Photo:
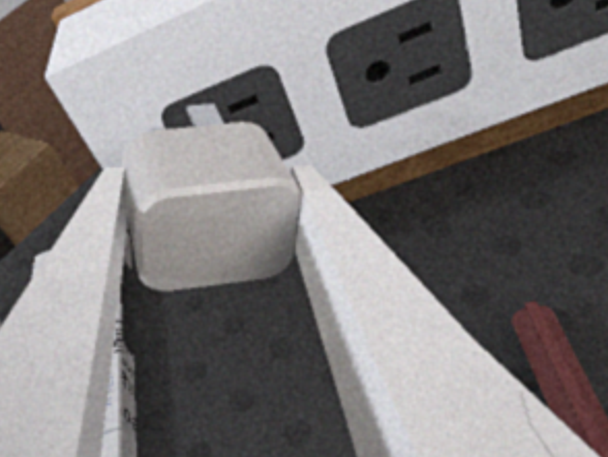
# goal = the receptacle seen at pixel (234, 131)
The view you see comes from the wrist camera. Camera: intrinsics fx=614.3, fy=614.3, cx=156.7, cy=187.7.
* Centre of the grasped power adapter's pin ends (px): (179, 132)
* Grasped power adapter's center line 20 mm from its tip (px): (196, 176)
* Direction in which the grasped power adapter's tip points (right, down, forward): [-0.15, -0.56, 0.82]
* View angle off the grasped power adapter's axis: 31°
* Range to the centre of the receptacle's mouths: 17.1 cm
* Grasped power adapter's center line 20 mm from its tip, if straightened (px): (184, 179)
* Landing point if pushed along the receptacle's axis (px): (175, 102)
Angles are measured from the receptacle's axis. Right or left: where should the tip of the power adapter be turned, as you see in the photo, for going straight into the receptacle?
right
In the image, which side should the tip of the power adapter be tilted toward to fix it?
Right
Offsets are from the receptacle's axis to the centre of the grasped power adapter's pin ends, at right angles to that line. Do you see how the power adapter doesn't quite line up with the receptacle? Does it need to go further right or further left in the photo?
It needs to go further right.
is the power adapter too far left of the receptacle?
yes
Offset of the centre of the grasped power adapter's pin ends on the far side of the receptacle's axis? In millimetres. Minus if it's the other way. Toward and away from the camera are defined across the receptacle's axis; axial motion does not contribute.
-12.1
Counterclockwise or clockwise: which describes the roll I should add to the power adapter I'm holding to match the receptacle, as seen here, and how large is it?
Counterclockwise, 24°.
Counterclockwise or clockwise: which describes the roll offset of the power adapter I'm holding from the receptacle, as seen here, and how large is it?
Clockwise, 24°.
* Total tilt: 7°
